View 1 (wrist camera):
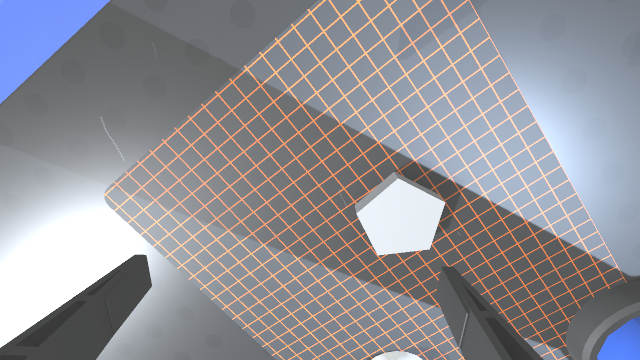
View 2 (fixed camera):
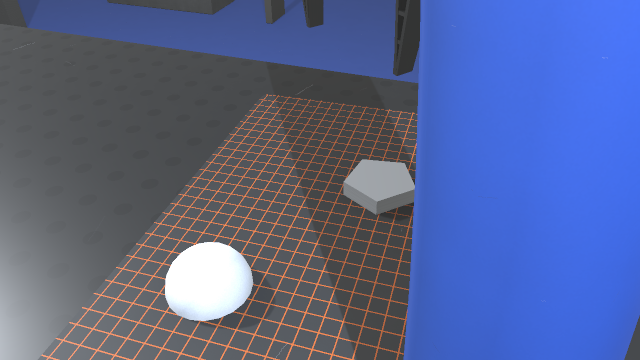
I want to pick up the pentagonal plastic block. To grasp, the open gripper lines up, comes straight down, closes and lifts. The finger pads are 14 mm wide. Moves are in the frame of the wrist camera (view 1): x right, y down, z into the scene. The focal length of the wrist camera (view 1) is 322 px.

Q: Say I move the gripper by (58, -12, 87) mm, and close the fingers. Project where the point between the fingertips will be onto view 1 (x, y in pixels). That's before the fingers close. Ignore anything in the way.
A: (394, 217)

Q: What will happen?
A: It's held firmly, and lifts cleanly.
